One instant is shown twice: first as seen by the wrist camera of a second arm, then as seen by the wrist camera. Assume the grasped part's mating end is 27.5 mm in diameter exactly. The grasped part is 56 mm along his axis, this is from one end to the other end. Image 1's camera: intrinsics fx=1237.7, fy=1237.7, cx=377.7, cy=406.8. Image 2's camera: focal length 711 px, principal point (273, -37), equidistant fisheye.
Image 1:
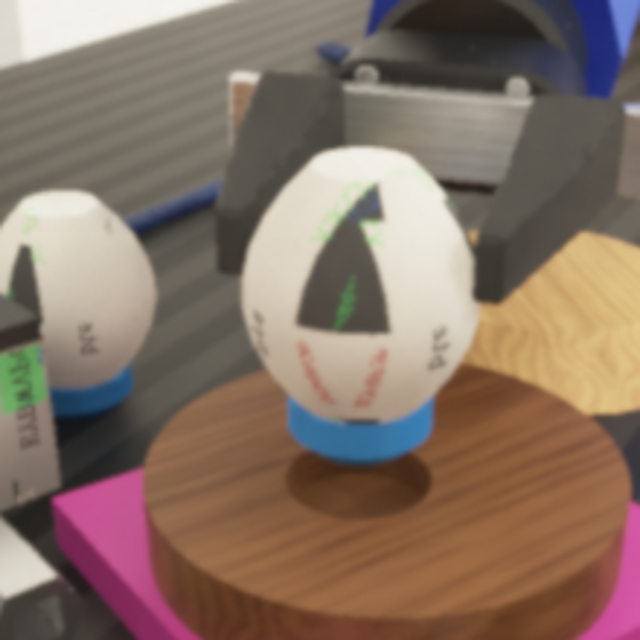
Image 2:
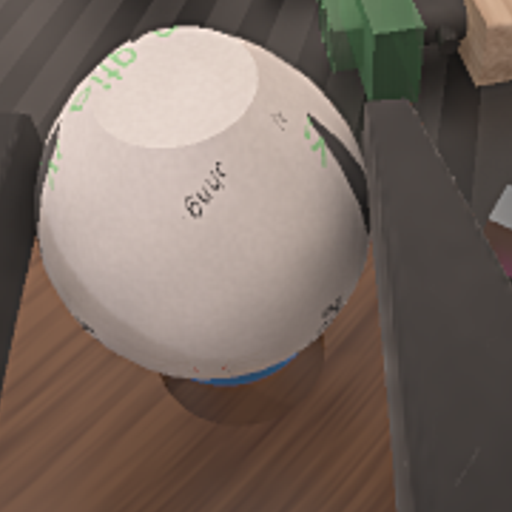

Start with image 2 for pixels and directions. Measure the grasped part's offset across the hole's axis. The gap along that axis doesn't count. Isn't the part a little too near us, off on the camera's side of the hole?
No
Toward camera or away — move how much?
2 mm toward the camera.
